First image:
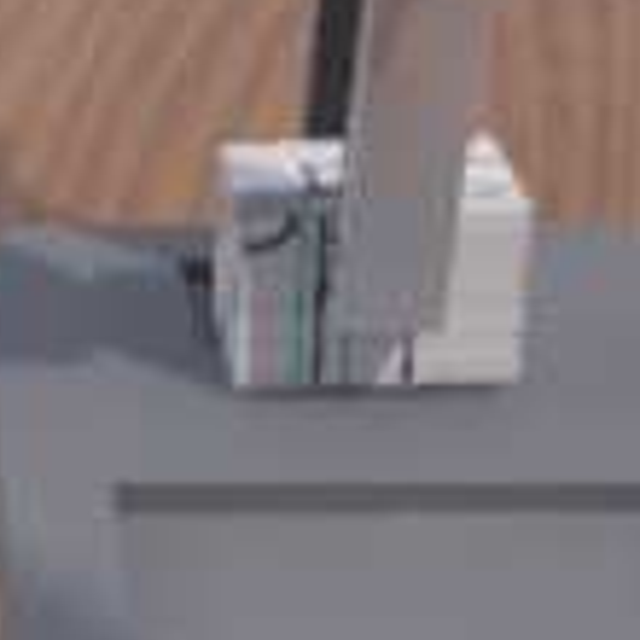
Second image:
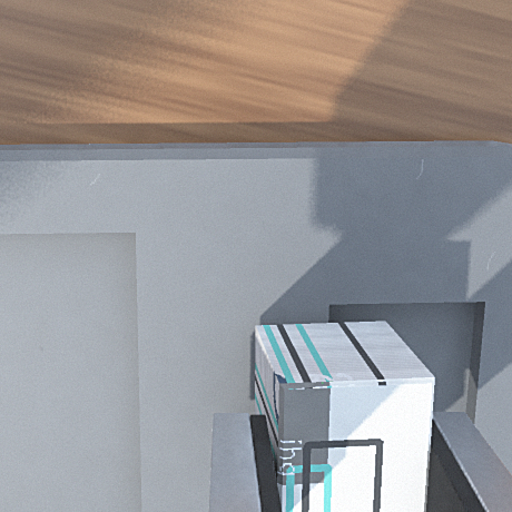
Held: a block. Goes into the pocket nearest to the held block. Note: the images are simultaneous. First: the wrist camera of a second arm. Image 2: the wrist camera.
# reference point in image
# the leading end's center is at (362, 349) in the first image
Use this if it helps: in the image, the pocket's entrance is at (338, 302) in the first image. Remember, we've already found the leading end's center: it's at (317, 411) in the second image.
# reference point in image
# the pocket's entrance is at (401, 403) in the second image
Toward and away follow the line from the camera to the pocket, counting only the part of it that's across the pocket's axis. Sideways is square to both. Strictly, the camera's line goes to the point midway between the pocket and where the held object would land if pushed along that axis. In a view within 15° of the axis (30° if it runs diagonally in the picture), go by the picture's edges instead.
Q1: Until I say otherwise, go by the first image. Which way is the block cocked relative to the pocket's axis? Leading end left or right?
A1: right
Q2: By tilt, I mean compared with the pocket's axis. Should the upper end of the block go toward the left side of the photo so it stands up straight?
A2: No
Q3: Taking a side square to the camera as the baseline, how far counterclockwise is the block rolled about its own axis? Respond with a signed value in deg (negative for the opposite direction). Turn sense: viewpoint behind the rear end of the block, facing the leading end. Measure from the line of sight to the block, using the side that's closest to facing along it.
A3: 10
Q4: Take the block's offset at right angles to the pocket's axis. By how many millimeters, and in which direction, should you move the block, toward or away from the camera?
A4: 13 mm away from the camera
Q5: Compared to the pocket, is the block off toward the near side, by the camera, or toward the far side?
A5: Toward the near side, 13 mm.
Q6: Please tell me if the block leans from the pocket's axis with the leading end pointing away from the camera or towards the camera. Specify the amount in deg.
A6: towards, 2°
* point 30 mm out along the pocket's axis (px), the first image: (359, 55)
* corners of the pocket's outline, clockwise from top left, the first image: (178, 257), (468, 256), (510, 350), (199, 351)
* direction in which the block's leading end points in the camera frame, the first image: [0.03, 0.90, 0.44]
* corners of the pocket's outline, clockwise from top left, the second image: (329, 304), (485, 301), (467, 495), (321, 499)
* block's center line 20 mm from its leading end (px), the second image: (353, 485)
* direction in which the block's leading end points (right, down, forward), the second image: [-0.08, -0.20, 0.98]
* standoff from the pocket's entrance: 1 mm
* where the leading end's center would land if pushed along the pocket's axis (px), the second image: (316, 408)
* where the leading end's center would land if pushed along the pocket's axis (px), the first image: (361, 356)
